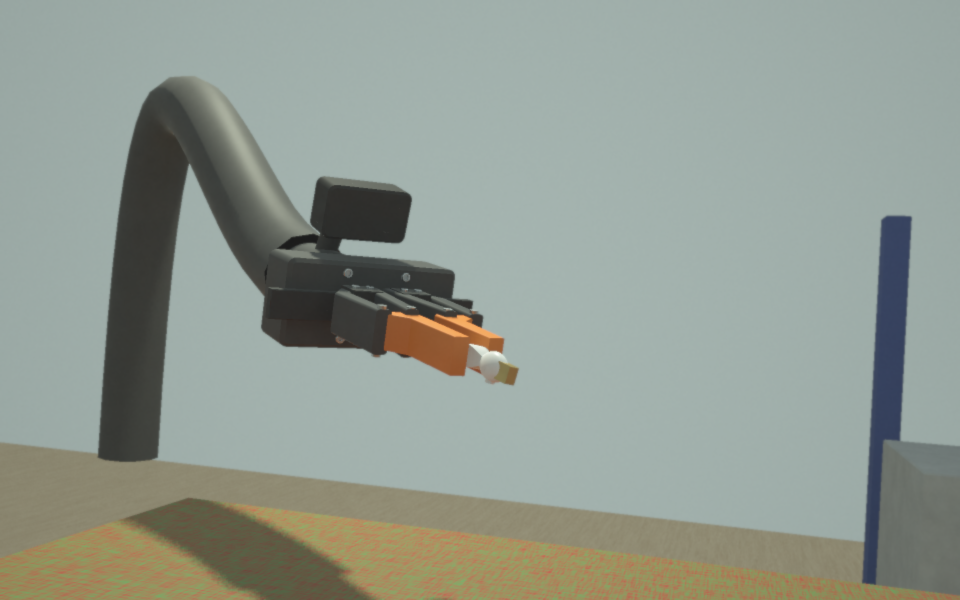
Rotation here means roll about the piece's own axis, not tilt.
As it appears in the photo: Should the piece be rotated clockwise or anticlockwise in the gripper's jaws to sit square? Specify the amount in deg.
Anticlockwise, 9°

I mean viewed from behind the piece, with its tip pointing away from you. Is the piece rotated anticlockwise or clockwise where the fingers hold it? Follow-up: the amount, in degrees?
Anticlockwise, 9°
